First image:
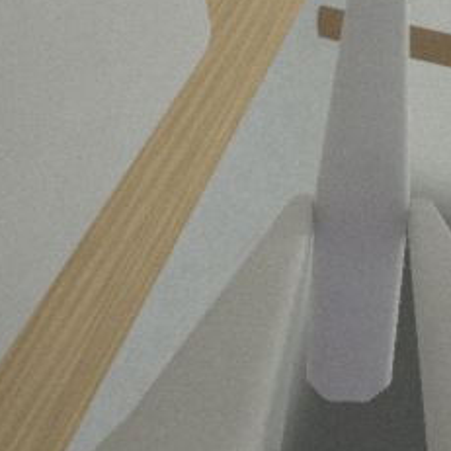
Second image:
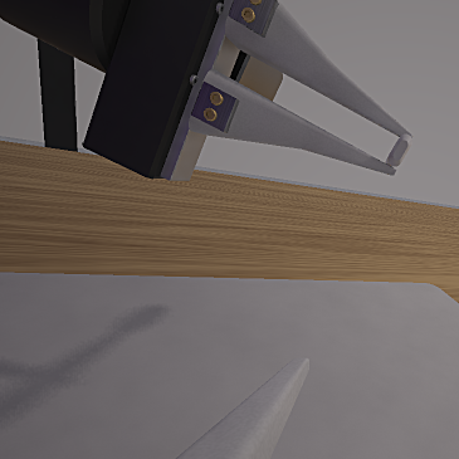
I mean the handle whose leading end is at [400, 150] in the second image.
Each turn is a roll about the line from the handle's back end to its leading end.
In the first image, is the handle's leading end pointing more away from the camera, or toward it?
away
